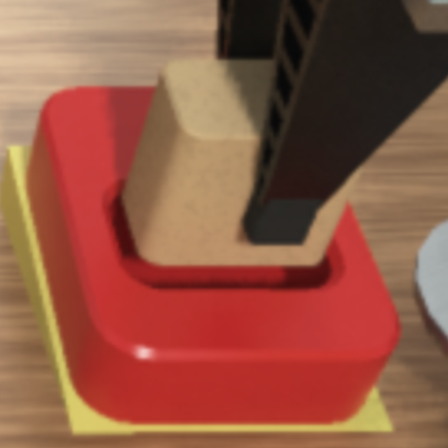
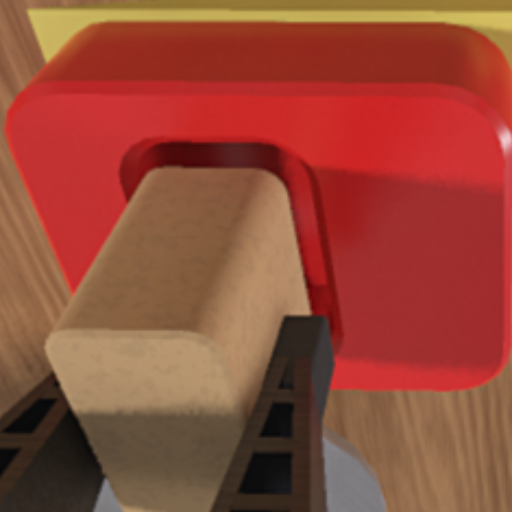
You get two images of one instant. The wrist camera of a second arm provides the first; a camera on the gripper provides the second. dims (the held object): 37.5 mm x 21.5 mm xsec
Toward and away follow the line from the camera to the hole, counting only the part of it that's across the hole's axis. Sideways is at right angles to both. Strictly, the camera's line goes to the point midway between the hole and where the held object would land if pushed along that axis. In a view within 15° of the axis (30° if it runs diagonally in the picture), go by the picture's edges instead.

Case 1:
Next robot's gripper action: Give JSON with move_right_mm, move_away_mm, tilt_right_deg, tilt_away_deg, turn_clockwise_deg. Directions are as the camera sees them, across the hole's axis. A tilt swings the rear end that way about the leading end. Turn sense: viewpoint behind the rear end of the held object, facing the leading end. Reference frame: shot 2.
{"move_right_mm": 0.3, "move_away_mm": 0.6, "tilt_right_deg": 0, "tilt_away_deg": 0, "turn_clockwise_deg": 0}
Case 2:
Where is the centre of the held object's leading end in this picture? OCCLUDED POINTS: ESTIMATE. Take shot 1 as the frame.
[220, 226]
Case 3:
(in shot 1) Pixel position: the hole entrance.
[221, 232]
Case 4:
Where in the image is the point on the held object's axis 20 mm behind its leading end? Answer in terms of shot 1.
[246, 157]
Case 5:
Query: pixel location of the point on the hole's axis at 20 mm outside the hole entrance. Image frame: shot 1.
[247, 163]
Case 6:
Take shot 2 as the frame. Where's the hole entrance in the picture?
[239, 264]
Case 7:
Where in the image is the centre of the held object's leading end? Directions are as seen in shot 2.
[236, 267]
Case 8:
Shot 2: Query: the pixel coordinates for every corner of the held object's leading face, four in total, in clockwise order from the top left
[142, 169], [279, 170], [315, 351], [200, 349]
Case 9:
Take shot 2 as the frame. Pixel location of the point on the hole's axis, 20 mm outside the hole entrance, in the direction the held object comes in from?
[206, 349]
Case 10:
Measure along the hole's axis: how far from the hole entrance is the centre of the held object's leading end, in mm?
1.8 mm
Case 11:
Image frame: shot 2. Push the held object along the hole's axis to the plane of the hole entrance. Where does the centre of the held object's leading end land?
[239, 261]
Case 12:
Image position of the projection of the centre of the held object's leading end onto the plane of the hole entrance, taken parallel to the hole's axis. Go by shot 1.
[217, 232]
